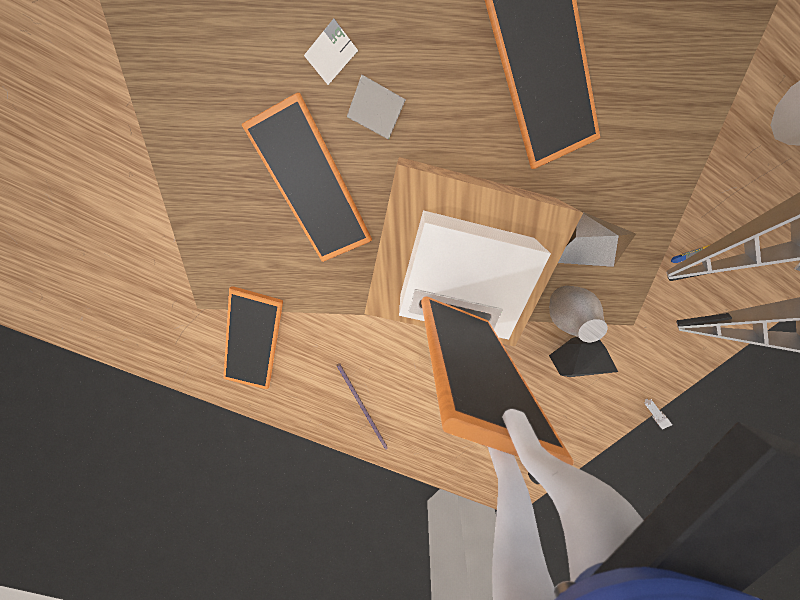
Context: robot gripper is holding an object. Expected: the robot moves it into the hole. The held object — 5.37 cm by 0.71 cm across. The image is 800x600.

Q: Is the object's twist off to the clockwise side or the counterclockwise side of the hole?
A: clockwise

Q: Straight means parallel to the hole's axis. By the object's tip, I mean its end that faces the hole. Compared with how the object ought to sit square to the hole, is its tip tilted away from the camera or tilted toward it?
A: Away from the camera

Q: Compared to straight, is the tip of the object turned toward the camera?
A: No

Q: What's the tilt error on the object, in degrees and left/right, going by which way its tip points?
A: 4° left

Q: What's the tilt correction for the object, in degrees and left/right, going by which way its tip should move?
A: 4° right

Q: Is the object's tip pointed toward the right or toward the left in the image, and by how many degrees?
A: Toward the left, 4°
